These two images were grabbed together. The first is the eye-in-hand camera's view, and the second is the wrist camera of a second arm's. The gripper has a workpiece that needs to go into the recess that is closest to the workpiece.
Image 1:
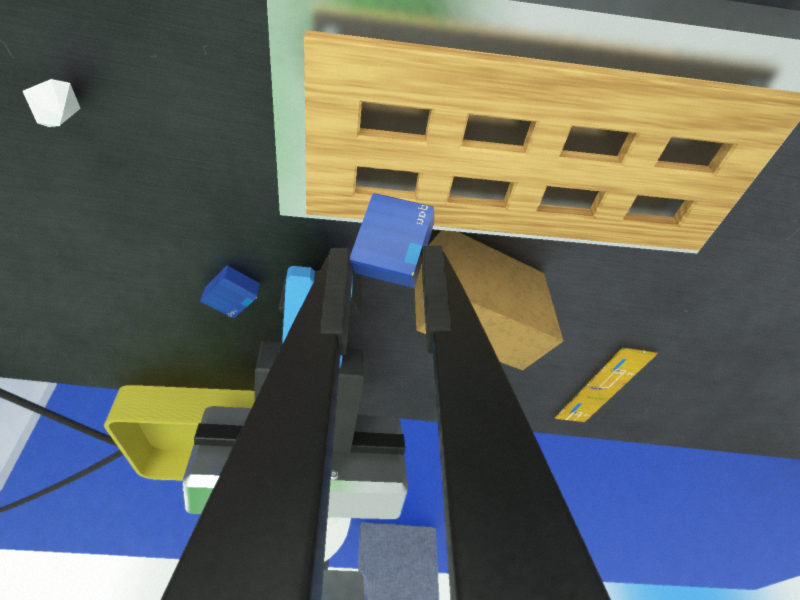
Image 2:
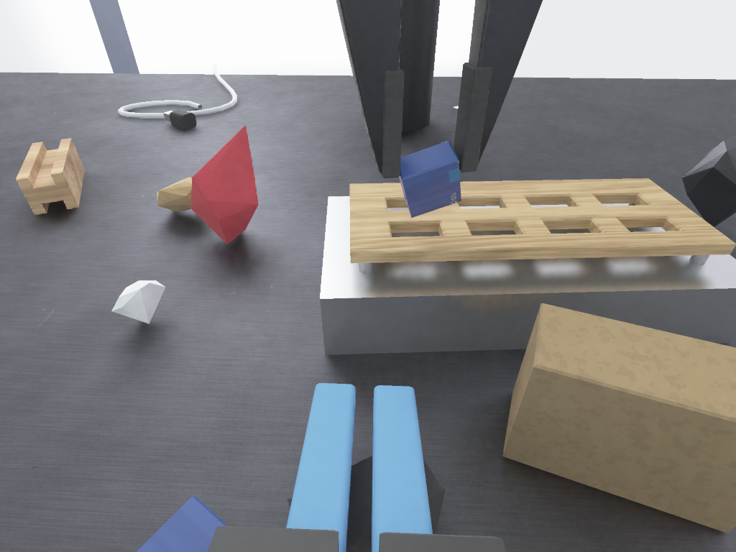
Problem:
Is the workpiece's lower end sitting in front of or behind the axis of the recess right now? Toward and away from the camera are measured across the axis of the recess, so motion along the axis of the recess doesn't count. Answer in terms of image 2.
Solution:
behind
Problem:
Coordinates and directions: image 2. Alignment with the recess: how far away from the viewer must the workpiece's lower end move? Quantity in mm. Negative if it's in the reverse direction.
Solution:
-1.8
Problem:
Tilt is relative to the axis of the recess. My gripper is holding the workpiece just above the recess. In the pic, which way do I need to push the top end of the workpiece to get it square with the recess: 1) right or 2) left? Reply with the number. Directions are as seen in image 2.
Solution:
1
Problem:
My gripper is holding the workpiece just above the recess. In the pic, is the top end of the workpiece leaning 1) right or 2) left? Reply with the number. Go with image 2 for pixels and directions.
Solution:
2
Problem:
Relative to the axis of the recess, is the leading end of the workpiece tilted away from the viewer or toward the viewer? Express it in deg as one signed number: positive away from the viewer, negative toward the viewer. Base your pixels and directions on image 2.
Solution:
28
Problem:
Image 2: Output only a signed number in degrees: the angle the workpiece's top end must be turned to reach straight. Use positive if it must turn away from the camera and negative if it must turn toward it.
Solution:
28
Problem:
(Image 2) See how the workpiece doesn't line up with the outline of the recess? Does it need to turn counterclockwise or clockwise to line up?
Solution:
clockwise
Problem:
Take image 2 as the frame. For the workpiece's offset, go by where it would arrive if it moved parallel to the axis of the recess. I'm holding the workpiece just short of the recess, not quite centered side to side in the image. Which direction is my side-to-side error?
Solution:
Rightward.
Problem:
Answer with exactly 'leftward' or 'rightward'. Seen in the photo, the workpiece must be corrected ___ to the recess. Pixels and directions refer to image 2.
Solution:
leftward
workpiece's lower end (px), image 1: (404, 206)
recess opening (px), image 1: (386, 184)
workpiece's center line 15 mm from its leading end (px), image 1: (389, 250)
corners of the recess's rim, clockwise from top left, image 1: (356, 167), (420, 174), (415, 200), (354, 194)
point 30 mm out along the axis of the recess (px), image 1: (386, 249)
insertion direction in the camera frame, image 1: [0.00, -0.74, 0.67]
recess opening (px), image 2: (416, 228)
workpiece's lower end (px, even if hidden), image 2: (432, 200)
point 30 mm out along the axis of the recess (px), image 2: (422, 152)
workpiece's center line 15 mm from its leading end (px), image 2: (428, 174)
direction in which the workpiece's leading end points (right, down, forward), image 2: [0.23, 0.43, 0.87]
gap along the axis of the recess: 11.2 mm
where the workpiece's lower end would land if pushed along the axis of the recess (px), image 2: (429, 227)
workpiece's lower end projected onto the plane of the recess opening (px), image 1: (404, 184)
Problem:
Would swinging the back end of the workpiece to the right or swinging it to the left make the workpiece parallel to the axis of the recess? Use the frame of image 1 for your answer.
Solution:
right
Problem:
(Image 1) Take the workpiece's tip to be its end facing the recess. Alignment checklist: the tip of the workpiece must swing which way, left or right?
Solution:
left
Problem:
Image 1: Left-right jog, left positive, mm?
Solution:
5.4 mm
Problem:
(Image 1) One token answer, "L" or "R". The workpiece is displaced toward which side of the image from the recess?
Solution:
R
